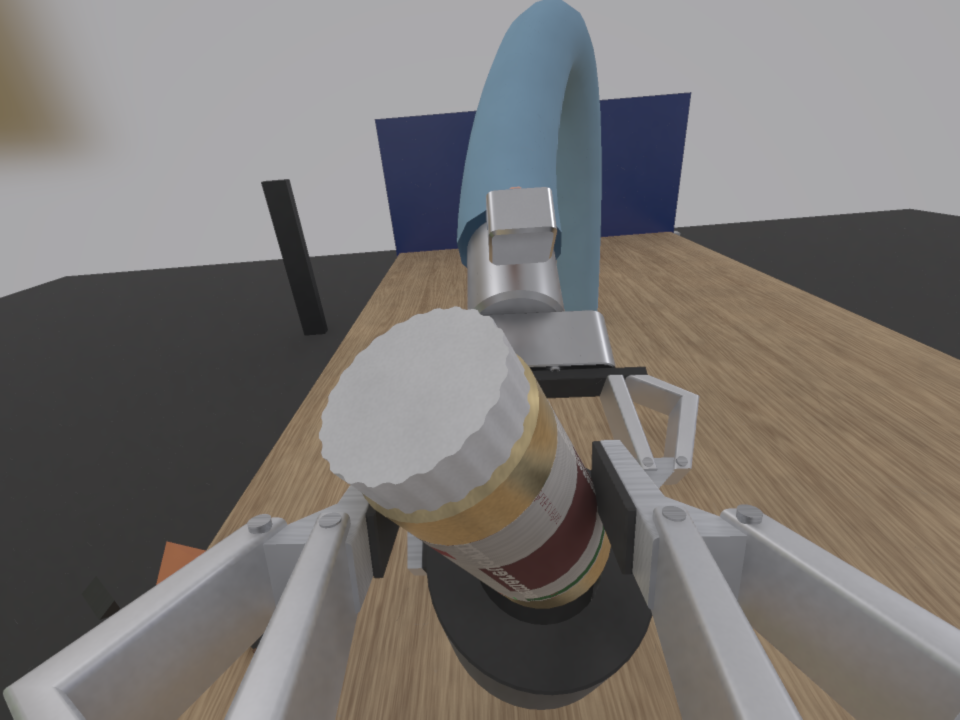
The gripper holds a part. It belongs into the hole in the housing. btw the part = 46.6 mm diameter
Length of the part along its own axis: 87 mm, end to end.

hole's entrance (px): (537, 551)
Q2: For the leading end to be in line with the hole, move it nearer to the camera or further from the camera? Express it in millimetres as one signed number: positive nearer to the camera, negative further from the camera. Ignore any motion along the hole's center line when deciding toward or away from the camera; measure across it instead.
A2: -3.4
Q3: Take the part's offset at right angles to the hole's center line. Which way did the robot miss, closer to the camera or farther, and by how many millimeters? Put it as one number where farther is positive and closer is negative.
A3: -3.4 mm
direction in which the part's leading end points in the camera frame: [0.42, 0.62, 0.67]
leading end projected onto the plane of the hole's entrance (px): (538, 560)
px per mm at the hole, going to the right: 2.6
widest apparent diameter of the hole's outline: 137 px
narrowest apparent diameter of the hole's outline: 125 px
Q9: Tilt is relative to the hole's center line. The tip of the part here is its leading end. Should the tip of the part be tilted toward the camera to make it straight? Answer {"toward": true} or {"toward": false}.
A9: {"toward": true}
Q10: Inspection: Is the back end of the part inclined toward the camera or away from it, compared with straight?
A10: The back end is inclined 6° toward the camera.
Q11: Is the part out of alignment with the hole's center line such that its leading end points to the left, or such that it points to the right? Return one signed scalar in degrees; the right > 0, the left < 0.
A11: 21
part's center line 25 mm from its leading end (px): (516, 503)
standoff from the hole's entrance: 28.2 mm
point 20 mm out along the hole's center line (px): (540, 531)
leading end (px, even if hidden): (543, 532)
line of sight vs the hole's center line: 19 degrees
